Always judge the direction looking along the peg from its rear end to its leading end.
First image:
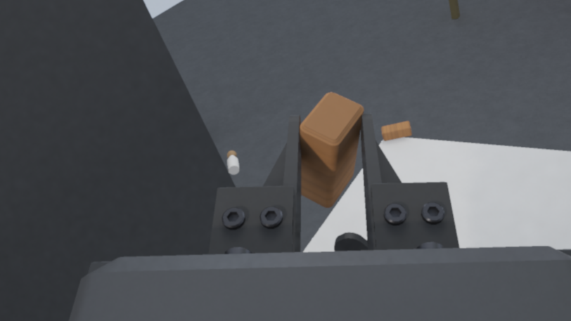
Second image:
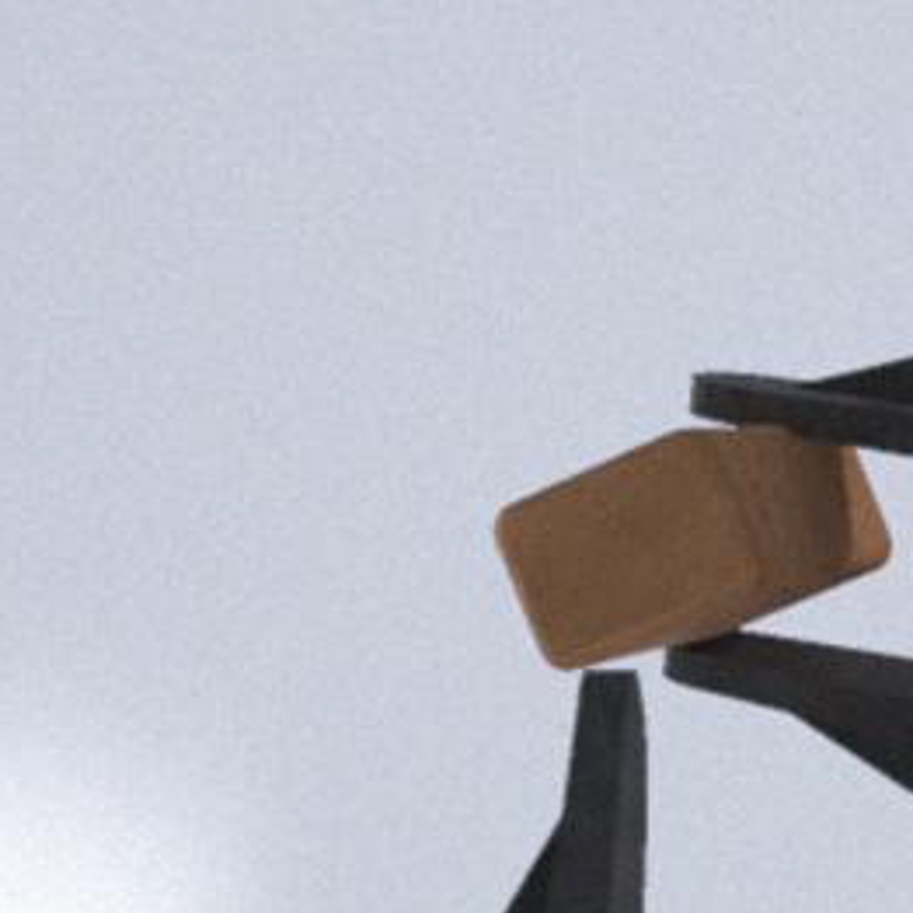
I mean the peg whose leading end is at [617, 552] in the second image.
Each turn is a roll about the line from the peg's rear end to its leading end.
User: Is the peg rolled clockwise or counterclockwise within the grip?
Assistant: Clockwise
